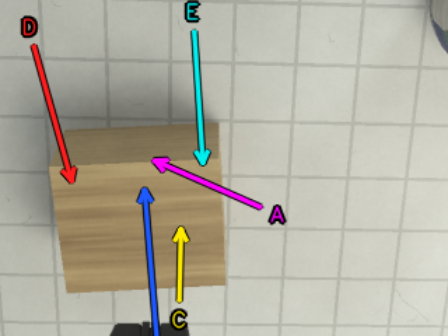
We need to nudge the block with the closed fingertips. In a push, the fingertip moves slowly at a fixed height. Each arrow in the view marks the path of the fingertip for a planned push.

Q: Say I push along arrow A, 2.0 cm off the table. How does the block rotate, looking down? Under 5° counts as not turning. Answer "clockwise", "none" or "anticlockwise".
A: anticlockwise
